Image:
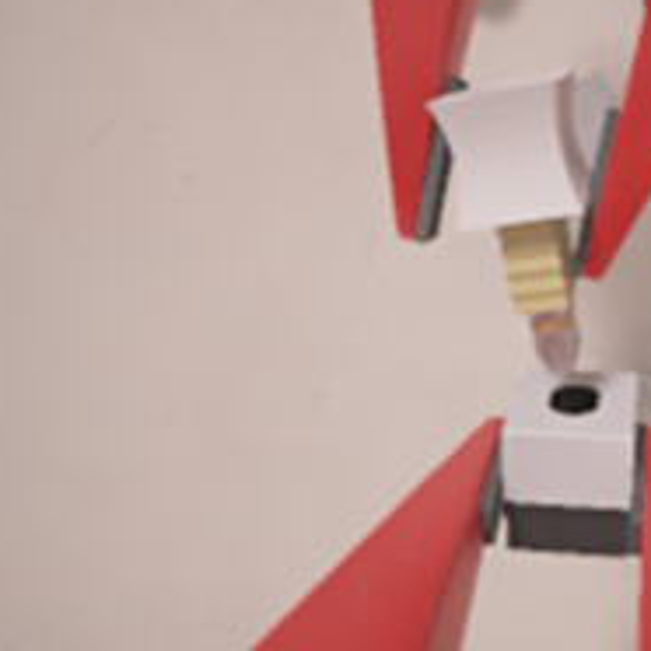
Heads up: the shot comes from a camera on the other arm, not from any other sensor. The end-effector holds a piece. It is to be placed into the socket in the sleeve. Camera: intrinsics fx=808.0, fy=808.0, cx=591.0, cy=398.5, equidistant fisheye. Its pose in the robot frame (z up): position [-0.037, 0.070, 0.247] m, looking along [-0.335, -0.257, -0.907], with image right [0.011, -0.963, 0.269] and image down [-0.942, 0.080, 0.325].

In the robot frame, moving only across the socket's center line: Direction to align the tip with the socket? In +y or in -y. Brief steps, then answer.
Move right ≈ 2.0 mm, along [-0.01, -0.97, 0.25]
Move away from the camera ≈ 3.4 mm, along [0.13, -0.25, -0.96]
y: 2.0 × -0.97 + 3.4 × -0.25 = -2.8 mm
Final answer: -y
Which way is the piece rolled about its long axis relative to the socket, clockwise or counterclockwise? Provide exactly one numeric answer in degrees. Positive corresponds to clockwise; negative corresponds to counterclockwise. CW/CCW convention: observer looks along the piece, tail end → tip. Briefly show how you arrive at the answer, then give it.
Across its tip, its midline runs from (548,367) to (576,364)
Matched to the socket, that would run from (548,367) to (576,364)
So it's rolled about 0°
Final answer: 0
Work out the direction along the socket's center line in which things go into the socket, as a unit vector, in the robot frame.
[-0.99, -0.02, -0.13]
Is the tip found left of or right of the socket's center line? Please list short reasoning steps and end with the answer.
Tip at (562,365), socket at (574,399)
Gap along the axis ≈ 7.6 mm
Pushed straight in, it lands at (562,409)
Its miss has a component of 12.3 px left
Scale that way ≈ 6.18 px/mm
Offset = 12.3 / 6.18 = 2.0 mm
Final answer: Left
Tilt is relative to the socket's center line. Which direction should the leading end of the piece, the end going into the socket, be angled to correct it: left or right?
left
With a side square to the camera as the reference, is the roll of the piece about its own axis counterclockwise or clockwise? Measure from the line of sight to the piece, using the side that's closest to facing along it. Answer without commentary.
Clockwise
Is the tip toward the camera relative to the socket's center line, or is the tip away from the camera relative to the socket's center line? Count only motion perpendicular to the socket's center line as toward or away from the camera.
Toward
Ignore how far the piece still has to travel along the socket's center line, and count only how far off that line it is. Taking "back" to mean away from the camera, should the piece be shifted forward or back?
back
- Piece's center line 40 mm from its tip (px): (511,110)
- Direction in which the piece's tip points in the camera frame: [0.17, 0.88, 0.44]
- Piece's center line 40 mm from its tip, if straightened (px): (565,106)
